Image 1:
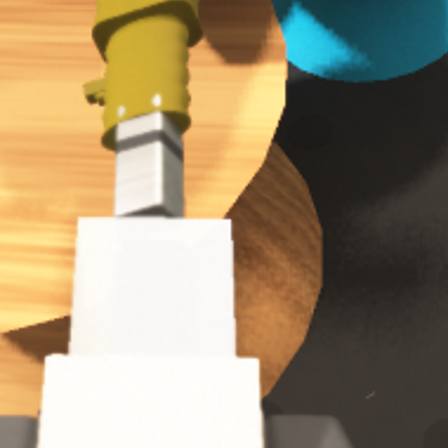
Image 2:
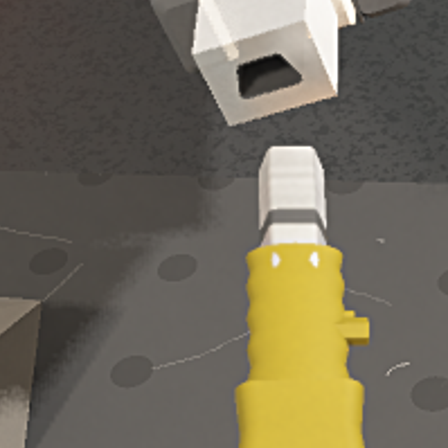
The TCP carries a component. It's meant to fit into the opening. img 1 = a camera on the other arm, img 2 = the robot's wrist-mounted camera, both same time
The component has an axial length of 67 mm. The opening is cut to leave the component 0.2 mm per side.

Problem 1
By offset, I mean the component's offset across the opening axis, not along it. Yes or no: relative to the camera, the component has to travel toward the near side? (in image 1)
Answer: Yes
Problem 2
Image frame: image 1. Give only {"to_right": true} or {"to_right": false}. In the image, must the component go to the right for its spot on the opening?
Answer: {"to_right": true}
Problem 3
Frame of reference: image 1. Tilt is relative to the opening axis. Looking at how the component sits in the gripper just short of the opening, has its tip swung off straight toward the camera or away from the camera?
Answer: Its tip has swung 7° toward the camera.
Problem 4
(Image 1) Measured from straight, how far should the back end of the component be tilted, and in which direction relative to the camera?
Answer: 7°, toward the camera
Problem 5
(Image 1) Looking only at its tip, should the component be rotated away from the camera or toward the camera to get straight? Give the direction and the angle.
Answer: Away from the camera, 7°
